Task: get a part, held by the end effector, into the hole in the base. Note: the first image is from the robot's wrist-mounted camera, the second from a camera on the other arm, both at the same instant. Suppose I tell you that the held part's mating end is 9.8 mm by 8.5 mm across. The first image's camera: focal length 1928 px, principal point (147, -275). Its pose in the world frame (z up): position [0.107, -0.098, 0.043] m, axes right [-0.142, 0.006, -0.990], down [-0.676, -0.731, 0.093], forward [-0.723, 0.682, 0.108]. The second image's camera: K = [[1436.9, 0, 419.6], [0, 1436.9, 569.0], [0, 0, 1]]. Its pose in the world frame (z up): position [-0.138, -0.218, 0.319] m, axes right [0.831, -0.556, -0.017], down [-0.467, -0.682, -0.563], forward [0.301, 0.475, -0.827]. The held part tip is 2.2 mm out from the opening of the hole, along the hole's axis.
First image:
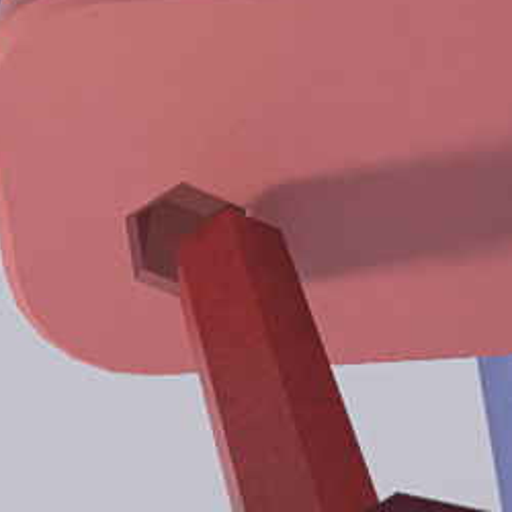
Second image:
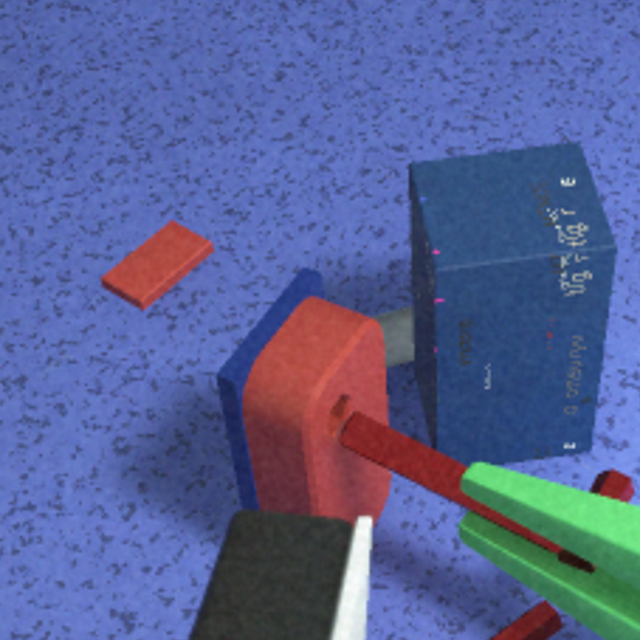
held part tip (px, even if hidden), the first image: (228, 259)
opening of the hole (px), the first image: (193, 244)
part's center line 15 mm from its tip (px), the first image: (262, 369)
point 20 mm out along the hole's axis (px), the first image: (179, 408)
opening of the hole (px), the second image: (338, 415)
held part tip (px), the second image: (347, 427)
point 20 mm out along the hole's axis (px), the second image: (413, 446)
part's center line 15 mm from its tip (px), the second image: (403, 455)
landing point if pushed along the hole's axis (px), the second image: (339, 424)
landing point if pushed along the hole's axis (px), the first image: (229, 243)
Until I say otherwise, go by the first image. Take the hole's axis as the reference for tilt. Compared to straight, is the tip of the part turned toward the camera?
No
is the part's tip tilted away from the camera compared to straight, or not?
yes
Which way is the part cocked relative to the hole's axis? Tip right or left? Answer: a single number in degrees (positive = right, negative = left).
-11
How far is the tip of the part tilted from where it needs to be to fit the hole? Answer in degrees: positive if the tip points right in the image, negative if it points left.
-11°
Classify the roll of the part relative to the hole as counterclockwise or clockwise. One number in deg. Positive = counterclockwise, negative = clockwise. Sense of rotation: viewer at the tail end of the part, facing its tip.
-4
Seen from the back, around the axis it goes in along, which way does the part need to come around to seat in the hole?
Counterclockwise
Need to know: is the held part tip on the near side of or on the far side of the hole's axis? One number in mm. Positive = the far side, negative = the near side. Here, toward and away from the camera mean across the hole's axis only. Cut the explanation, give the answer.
0
